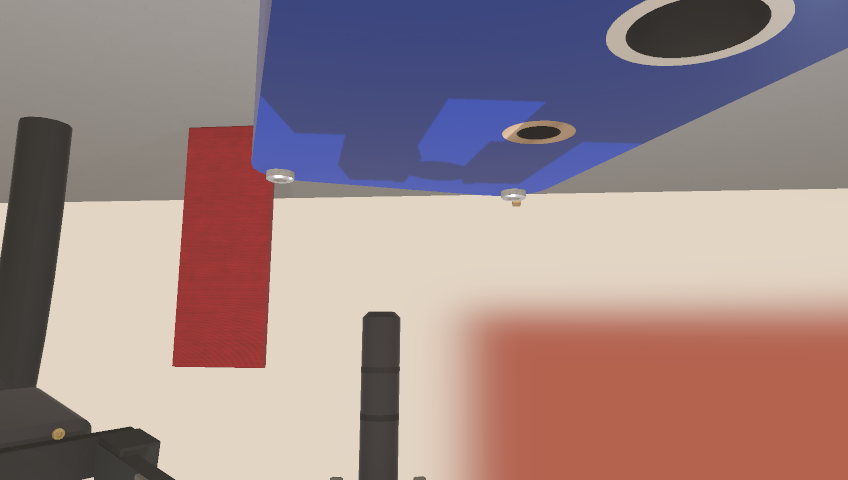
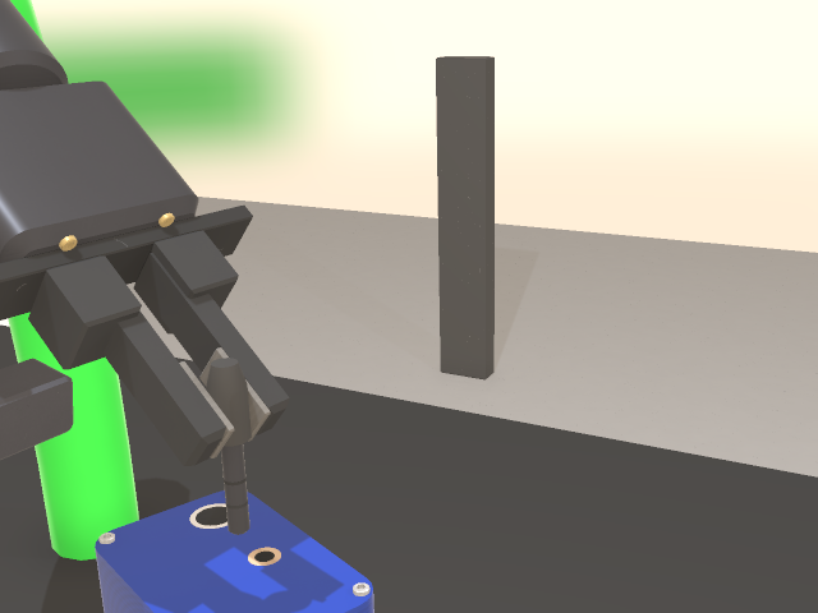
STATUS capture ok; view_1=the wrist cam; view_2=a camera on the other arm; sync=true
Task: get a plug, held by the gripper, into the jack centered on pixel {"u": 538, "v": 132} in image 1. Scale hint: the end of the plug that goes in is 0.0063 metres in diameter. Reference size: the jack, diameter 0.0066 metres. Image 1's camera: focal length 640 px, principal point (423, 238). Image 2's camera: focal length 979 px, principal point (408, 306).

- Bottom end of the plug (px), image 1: (381, 311)
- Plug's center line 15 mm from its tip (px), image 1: (379, 403)
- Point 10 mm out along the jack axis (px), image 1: (539, 197)
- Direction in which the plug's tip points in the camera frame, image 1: [0.01, -0.99, 0.16]
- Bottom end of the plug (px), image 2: (239, 530)
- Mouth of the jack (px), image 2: (264, 556)
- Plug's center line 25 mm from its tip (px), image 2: (232, 453)
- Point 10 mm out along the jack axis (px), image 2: (262, 529)
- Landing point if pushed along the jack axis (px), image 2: (246, 608)
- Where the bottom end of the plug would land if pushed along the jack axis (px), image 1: (384, 158)
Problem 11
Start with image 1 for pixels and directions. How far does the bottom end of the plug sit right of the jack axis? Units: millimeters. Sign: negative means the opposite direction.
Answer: -25
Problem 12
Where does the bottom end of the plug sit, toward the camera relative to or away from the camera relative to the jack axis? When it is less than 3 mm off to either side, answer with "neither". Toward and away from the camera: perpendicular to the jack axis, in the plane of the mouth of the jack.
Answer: Away
